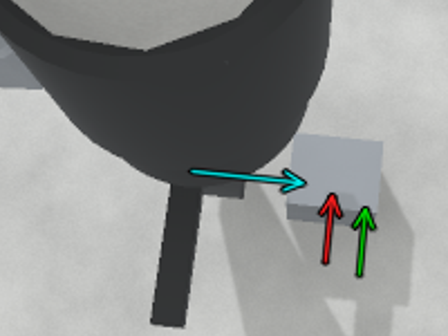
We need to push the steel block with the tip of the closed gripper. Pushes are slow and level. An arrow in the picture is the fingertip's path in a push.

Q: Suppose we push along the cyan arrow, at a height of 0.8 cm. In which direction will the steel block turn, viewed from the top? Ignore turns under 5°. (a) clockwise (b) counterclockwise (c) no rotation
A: c
